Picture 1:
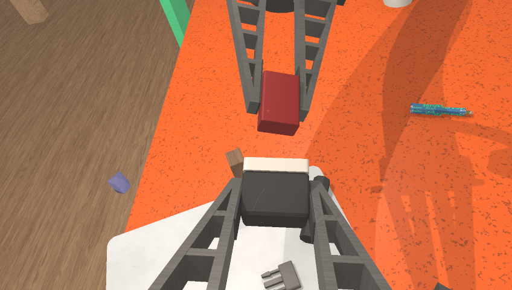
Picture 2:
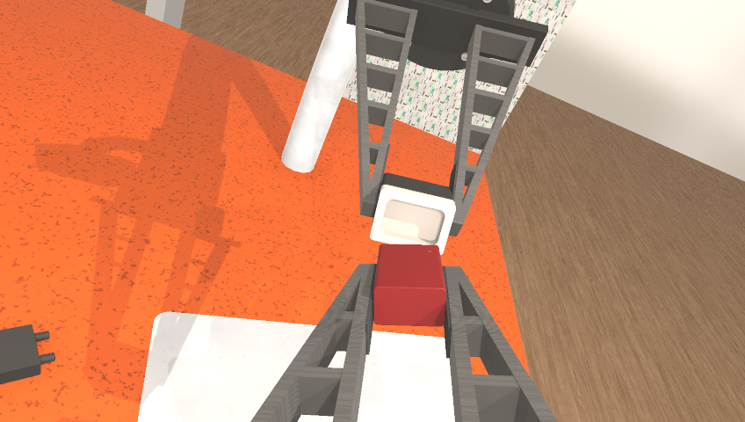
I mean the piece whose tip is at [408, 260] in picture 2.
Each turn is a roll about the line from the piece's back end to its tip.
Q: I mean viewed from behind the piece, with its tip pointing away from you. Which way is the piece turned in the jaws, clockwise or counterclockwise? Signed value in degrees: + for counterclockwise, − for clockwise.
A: 0
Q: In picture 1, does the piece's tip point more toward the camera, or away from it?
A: Toward
